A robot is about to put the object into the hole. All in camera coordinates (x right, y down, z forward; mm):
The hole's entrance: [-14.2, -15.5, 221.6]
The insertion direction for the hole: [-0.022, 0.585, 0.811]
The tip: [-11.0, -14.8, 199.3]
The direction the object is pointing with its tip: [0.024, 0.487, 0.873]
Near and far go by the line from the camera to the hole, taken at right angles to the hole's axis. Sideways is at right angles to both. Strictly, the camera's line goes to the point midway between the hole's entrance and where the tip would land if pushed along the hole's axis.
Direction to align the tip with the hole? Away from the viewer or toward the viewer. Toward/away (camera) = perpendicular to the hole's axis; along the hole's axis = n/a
away
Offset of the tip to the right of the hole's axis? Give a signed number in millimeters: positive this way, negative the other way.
1.8
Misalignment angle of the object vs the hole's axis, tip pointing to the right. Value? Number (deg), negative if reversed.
3
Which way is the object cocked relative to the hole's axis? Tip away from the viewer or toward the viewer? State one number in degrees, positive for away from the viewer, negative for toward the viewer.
7
